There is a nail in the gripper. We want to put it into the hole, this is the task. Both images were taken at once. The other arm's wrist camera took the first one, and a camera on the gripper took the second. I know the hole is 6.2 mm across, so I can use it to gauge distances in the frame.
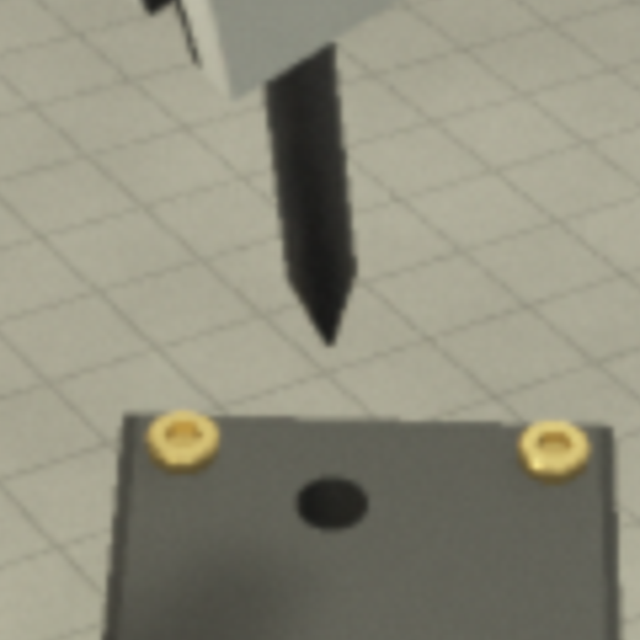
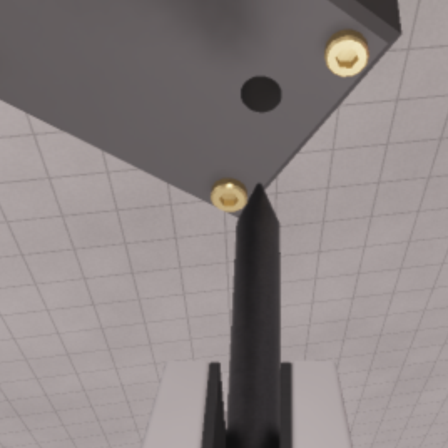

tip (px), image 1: (329, 343)
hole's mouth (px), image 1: (331, 503)
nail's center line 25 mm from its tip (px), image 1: (305, 123)
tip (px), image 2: (259, 185)
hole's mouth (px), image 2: (261, 94)
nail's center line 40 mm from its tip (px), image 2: (253, 427)
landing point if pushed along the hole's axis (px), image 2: (261, 91)
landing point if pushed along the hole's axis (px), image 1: (325, 506)
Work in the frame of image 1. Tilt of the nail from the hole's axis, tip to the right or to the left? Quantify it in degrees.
right, 5 degrees
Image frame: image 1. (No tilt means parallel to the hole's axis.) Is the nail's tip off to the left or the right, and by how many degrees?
The right, 5°
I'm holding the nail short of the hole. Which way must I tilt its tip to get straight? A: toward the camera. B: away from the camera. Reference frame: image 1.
A
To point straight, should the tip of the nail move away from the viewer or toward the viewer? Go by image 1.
toward
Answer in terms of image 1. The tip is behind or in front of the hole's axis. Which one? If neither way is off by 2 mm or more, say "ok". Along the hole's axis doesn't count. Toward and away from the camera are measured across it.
ok
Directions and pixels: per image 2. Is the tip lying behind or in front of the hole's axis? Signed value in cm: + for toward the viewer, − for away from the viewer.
0.06
